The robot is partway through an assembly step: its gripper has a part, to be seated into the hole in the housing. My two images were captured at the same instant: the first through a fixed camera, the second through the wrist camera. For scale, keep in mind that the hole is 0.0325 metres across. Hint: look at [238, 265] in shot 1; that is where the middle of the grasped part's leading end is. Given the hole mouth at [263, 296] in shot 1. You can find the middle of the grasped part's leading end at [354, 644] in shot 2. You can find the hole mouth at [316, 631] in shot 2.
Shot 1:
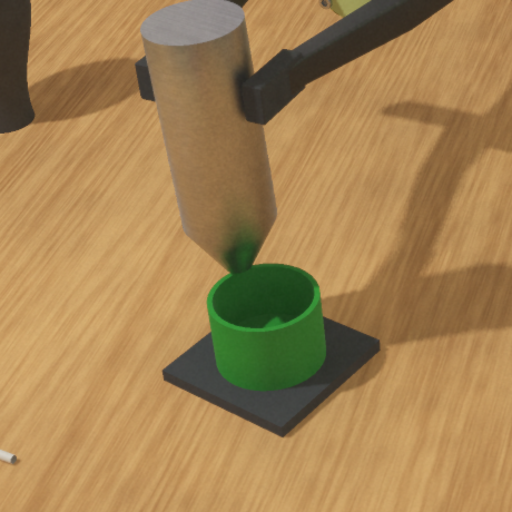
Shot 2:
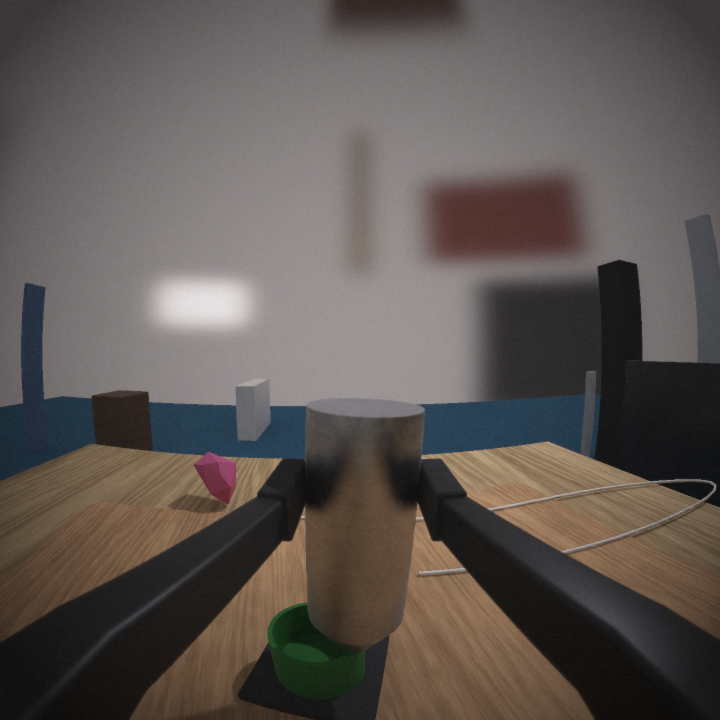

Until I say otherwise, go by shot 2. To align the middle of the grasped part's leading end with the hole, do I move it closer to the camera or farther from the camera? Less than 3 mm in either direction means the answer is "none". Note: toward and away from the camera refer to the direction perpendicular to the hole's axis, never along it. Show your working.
Shot 2: tip at [354, 644], hole at [316, 631]
Shot 1: tip at [238, 265], hole at [263, 296]
Let g be the gap along the axis, d the offset away from shot 2's camera, and s the offset to the right in shot 2
s ≈ 13.1 mm
In shot 2 it looks -6.3 mm out along the axis: 0.69 g + 0.73 d - 0.05 s = -6.3
In shot 1 it looks 11.0 mm out along the axis: 0.81 g - 0.52 d + 0.29 s = 11.0
Solving: g = 2.4 mm, d = -10.0 mm
Answer: farther

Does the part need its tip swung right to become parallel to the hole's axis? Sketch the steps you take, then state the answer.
Tip at [354, 644]
50 mm back along its center line: [359, 530]
If it were straight, that would be at [352, 530]
The difference has a component of 7.6 px right
At about 3.58 px/mm, that's 7.6 / 3.58 = 2.1 mm
Its top leans asin(2.1 / 50) = 2° that way, so its tip points left
Answer: yes
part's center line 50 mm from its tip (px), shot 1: [213, 130]
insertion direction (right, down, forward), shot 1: [0.07, 0.79, 0.60]
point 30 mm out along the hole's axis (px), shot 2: [310, 572]
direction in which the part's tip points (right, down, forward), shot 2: [-0.04, 1.00, 0.00]
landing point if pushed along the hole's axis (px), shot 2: [354, 648]
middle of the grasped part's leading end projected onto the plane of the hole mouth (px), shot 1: [239, 271]
